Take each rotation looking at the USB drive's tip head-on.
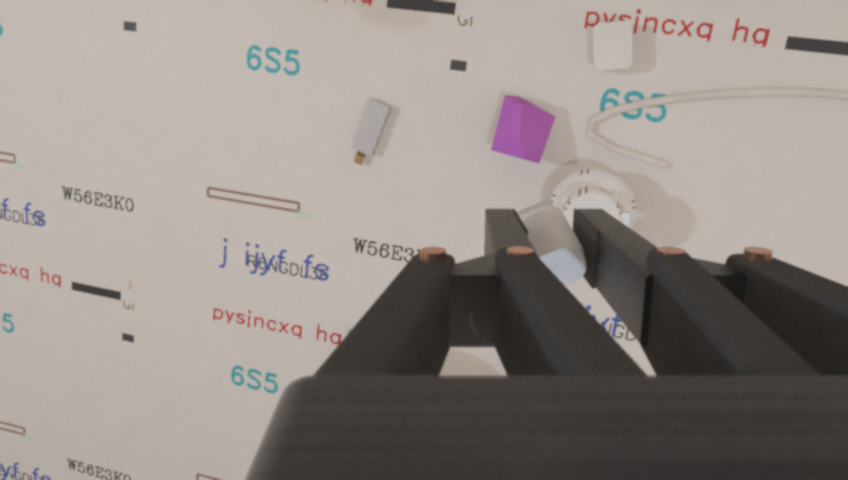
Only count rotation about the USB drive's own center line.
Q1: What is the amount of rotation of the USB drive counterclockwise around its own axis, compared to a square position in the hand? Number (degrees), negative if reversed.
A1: -24.0
